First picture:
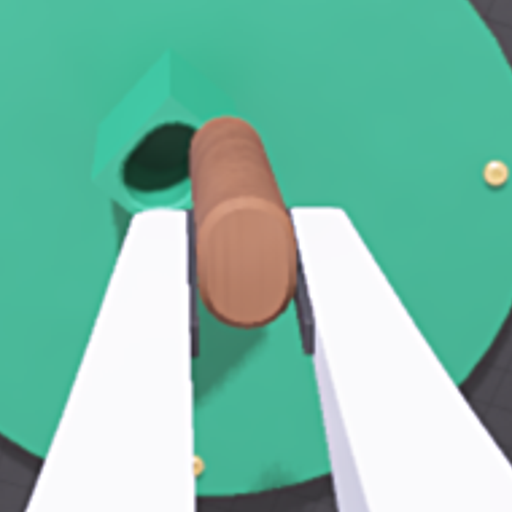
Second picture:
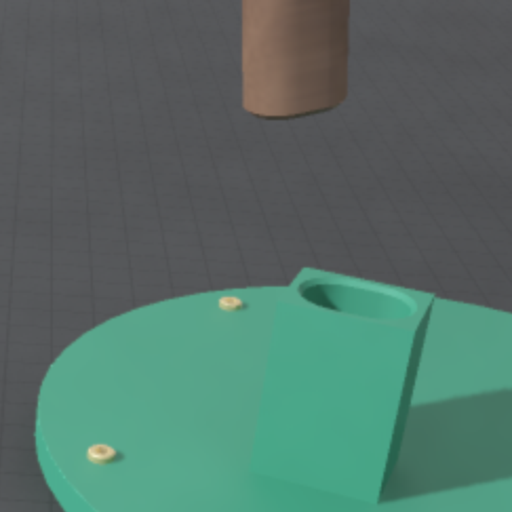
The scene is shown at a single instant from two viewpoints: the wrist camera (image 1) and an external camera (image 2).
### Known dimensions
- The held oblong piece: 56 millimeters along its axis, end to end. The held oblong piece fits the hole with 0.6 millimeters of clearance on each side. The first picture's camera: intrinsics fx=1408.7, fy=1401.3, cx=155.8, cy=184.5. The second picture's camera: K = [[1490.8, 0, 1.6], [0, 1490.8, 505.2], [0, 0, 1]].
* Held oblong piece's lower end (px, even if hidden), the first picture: (226, 165)
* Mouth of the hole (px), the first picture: (166, 168)
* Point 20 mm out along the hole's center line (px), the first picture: (166, 215)
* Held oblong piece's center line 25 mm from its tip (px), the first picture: (234, 203)
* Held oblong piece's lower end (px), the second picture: (294, 106)
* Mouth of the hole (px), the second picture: (357, 297)
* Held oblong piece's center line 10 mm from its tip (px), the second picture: (295, 35)
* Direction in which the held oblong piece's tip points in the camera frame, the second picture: [0.10, 0.83, 0.55]
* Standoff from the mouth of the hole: 26.0 mm
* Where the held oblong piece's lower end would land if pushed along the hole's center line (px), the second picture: (267, 278)
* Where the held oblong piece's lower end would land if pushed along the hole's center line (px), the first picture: (220, 108)

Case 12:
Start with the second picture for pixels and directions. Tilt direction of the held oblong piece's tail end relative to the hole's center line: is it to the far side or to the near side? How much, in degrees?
5° to the near side

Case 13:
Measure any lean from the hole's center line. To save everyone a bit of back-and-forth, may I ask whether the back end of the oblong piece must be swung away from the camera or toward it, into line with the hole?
Away

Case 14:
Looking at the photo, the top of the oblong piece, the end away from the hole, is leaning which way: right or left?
left

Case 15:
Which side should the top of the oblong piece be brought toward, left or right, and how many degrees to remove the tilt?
Right, 8°

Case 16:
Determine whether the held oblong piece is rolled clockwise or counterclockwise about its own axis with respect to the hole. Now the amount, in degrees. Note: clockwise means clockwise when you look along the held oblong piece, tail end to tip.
42° counterclockwise

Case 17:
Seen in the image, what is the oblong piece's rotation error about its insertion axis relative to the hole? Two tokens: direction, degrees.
anticlockwise 42

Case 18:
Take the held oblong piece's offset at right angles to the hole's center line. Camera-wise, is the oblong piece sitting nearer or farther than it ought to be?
farther

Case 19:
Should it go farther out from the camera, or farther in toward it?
Farther in toward the camera, 2.3 mm.

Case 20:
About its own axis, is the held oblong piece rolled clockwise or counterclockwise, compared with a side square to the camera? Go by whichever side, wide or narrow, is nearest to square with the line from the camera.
Counterclockwise

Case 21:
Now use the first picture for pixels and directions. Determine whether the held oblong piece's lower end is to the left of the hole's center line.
No

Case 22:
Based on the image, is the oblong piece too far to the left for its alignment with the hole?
No
